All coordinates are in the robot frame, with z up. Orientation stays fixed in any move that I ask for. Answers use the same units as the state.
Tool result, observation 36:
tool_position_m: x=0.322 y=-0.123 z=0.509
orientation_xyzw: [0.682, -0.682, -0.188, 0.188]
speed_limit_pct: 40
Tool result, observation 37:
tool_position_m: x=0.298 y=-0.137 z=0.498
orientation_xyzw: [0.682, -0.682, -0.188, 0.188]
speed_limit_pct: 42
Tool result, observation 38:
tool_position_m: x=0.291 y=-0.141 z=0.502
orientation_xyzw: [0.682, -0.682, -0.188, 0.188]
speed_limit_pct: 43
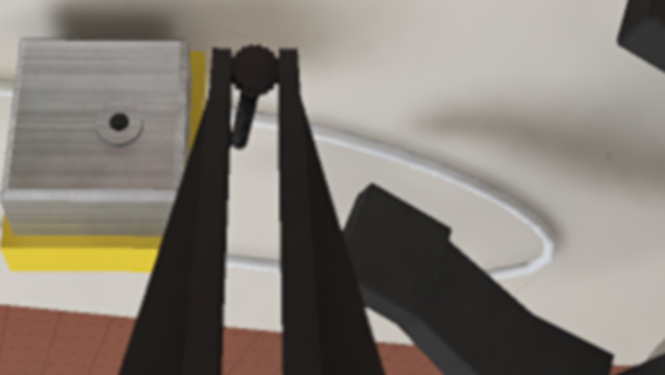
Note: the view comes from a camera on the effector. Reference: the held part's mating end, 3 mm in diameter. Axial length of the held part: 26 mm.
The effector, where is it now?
x=0.291 y=-0.141 z=0.502

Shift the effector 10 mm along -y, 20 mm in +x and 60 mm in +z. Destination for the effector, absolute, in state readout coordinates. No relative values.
x=0.311 y=-0.151 z=0.562

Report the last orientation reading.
[0.682, -0.682, -0.188, 0.188]

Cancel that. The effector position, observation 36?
x=0.322 y=-0.123 z=0.509
